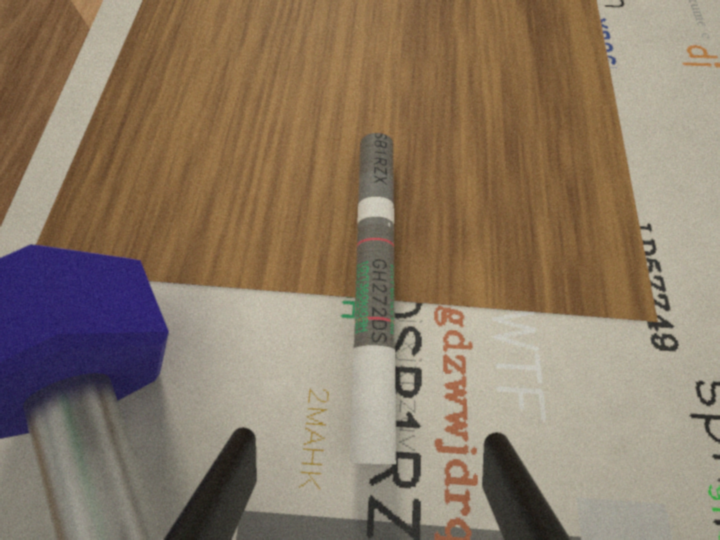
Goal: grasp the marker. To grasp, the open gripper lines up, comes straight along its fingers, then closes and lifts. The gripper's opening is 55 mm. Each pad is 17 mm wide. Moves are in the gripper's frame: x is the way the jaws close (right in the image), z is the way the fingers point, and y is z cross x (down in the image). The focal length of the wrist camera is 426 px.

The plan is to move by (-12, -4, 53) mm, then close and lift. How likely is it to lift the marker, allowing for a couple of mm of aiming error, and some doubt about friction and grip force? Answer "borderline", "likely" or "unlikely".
borderline

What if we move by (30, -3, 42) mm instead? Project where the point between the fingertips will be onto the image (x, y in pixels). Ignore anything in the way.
(456, 385)

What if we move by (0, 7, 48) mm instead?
(369, 403)

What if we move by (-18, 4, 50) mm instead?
(320, 391)
